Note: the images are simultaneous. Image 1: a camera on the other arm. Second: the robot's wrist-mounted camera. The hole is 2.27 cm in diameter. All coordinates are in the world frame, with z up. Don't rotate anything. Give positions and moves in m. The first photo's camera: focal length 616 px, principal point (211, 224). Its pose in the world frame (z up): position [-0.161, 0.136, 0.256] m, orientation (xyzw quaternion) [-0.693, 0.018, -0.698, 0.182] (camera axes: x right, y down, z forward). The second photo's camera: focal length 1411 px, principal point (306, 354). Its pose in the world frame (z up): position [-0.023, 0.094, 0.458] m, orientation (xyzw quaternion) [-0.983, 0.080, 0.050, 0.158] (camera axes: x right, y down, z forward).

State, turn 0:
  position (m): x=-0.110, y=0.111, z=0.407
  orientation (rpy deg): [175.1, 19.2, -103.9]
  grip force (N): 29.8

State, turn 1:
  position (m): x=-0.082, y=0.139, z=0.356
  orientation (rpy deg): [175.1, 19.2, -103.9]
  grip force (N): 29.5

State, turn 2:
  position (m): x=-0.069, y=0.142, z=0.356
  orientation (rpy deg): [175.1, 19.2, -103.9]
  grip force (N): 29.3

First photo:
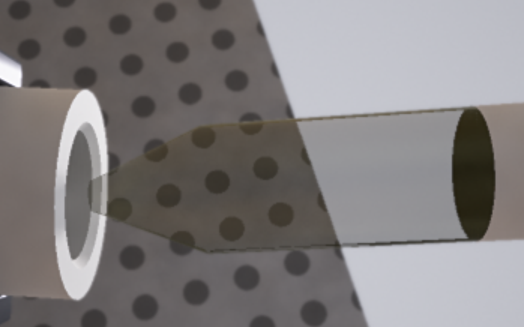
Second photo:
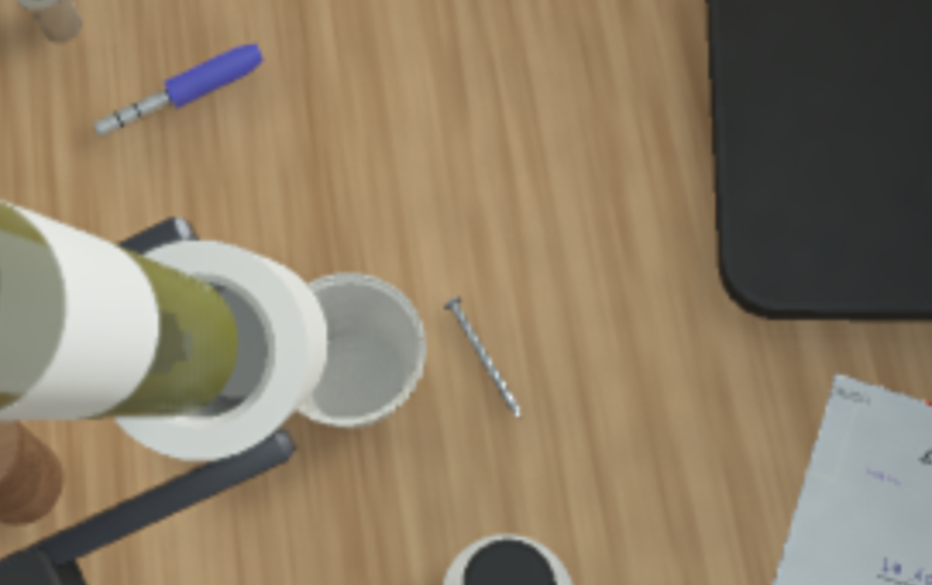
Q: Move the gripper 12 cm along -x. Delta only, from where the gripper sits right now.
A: x=-0.120, y=0.000, z=0.000
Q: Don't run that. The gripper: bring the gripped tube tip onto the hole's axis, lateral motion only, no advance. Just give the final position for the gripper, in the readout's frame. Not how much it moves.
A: x=-0.069, y=0.142, z=0.356
